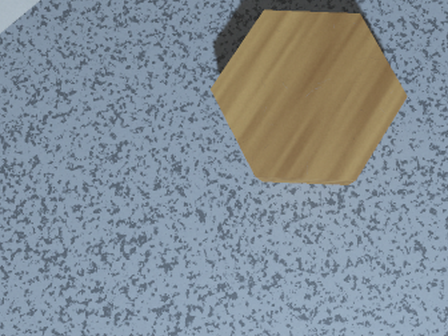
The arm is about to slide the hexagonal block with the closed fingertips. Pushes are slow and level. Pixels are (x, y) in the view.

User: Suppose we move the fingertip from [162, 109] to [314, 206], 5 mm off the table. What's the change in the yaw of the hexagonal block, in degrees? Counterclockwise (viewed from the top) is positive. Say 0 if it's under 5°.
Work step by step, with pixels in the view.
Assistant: In the view, it goes mostly right.
The center of mass is at [308, 102]. Projected to the push's height, it's at [308, 108].
The push's line passes below the center of mass.
Pushing right, below the center of mass, turns it counterclockwise.
Answer: 60
